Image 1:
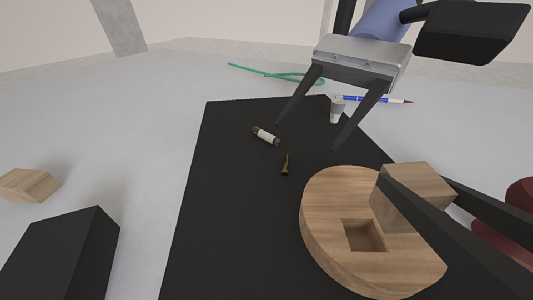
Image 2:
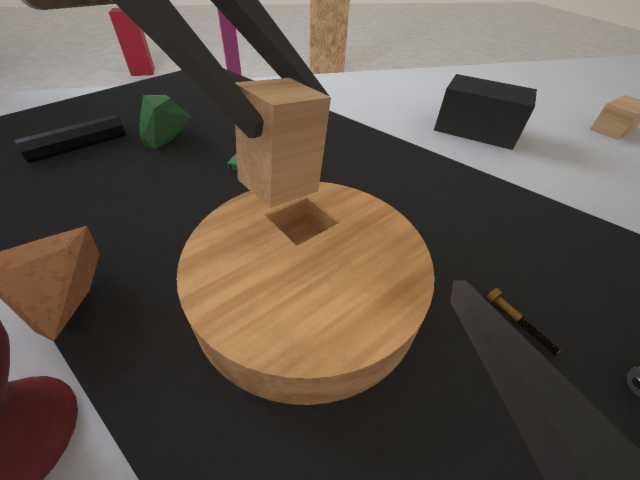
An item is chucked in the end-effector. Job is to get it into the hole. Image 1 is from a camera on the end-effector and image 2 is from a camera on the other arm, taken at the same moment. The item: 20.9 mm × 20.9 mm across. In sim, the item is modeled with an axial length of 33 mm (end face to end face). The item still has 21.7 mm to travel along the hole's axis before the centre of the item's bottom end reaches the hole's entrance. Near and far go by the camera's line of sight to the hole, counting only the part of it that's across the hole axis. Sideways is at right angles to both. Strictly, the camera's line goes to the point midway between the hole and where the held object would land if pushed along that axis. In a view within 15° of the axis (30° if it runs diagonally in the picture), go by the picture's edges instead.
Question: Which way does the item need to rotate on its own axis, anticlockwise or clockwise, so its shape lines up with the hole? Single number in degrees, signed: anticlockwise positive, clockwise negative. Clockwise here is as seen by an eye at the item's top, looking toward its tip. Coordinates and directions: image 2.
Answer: -1.0
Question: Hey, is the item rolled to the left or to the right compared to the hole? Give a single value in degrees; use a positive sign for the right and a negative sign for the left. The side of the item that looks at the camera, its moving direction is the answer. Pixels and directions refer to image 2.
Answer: 1.0
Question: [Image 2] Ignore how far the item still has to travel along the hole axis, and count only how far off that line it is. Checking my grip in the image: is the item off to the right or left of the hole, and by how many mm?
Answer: Left, 9.1 mm
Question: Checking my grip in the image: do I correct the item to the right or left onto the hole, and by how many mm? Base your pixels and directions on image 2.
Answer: Right, 9.1 mm
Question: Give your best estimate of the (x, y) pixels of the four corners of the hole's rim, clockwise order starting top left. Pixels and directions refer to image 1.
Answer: (341, 217), (372, 218), (388, 251), (351, 250)
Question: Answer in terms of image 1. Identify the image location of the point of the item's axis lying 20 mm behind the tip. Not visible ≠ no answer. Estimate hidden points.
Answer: (406, 194)
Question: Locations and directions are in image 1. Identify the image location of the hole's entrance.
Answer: (362, 233)
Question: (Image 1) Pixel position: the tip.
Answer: (394, 215)
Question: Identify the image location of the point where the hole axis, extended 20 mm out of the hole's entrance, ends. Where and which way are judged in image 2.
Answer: (302, 179)
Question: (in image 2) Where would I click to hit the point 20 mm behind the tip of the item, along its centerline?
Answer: (280, 132)
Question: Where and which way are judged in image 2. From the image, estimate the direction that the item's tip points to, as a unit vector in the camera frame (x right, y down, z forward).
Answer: [-0.12, 0.76, 0.64]
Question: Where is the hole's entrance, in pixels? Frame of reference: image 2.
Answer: (302, 218)
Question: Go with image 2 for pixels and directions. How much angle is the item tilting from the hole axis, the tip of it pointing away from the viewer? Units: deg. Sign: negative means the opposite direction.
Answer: -4.6
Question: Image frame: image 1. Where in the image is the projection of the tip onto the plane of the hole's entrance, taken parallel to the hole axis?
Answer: (379, 233)
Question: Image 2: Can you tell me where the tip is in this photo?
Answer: (278, 185)
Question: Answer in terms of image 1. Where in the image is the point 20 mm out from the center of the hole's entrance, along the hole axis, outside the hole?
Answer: (374, 216)
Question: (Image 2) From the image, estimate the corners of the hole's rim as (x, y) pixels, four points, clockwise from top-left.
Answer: (266, 215), (306, 196), (338, 221), (296, 244)
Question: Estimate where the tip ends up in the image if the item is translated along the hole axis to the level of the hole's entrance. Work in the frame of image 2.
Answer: (281, 228)
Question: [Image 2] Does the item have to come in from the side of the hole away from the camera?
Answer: No
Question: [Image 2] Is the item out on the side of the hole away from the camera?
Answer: No
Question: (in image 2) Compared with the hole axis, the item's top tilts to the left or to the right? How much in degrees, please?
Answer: 5.3 deg right
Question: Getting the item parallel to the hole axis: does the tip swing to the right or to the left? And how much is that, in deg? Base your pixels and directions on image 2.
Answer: 5.3 deg right
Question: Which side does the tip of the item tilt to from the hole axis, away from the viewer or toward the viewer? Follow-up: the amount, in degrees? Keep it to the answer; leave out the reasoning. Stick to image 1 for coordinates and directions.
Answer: 5.7 deg away
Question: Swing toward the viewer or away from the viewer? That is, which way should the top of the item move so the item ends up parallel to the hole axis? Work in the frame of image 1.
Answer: away
